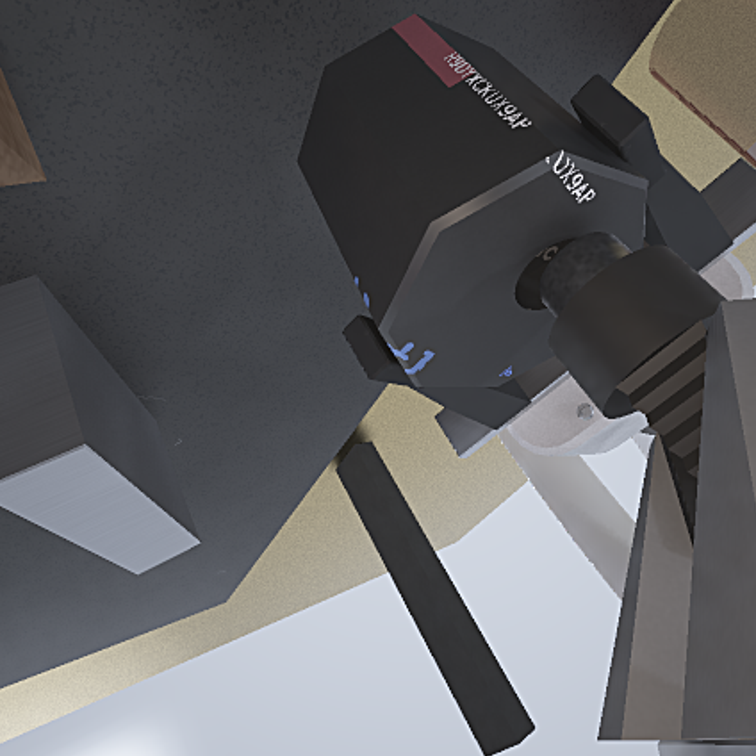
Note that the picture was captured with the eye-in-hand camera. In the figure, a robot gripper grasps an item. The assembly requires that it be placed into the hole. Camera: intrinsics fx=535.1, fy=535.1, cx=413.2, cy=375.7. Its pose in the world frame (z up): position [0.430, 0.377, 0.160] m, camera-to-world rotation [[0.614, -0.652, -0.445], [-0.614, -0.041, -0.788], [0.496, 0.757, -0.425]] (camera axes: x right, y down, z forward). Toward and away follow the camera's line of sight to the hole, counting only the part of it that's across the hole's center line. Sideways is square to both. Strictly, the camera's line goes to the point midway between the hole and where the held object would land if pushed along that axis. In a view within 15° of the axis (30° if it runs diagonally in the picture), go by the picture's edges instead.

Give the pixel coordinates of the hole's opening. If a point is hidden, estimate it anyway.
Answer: (555, 276)

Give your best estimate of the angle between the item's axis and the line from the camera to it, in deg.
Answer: 61°

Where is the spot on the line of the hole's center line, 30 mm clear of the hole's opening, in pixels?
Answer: (663, 407)

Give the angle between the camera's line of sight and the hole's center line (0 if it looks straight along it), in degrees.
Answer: 55°

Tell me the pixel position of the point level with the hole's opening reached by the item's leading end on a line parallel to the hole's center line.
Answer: (565, 255)

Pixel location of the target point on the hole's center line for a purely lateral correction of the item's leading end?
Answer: (563, 286)

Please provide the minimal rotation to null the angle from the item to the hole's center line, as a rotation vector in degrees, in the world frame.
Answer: [-6, -1, 0]

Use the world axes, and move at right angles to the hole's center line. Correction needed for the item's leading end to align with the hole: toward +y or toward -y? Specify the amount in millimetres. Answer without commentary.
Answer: -y, 2 mm

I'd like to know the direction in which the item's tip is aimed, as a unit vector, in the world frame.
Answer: [-0.01, -0.08, -1.00]

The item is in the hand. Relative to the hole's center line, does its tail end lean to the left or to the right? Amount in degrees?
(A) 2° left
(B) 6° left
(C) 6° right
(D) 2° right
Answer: D

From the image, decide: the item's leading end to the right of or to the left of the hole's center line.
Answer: right

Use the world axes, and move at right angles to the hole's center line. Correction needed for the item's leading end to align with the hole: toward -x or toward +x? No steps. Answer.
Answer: -x

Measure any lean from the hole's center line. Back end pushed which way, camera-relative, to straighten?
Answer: Toward the camera.

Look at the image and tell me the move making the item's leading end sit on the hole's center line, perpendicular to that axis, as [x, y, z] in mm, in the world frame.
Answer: [-3.9, -2.2, 0.4]
